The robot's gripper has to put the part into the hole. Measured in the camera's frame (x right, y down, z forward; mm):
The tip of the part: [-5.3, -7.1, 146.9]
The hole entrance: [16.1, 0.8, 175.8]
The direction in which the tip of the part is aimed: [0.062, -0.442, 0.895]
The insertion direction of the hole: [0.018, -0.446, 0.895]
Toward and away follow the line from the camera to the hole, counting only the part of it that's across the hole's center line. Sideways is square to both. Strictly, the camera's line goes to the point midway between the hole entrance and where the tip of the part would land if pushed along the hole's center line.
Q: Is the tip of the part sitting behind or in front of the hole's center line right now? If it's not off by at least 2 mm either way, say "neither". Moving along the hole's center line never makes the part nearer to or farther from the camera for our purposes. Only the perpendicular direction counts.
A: In front

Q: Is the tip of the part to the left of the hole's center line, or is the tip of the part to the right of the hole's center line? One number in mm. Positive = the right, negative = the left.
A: -20

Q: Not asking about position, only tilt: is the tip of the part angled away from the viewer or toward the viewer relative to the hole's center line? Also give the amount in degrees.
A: 0°

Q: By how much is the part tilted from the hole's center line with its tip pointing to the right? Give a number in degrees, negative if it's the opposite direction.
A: 2
